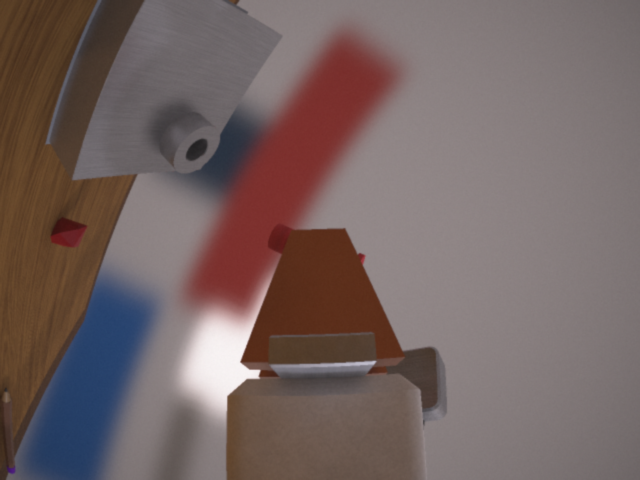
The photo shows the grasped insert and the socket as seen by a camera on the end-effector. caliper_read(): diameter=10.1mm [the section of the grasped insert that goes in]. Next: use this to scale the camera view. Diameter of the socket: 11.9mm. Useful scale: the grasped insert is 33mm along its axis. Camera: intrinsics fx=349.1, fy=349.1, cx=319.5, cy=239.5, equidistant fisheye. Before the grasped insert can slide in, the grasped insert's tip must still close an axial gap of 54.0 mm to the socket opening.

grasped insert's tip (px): (275, 236)
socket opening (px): (197, 150)
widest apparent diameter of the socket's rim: 27 px
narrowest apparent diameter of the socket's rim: 15 px
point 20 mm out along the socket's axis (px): (225, 178)
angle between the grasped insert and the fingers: 61°
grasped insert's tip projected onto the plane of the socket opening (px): (188, 150)
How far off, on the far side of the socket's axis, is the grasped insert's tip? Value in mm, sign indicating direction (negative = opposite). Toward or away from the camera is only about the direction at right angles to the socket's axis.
-5
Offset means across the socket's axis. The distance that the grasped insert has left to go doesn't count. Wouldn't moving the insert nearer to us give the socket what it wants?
No
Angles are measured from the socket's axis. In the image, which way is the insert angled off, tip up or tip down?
Tip down
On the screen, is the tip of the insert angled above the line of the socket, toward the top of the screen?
No
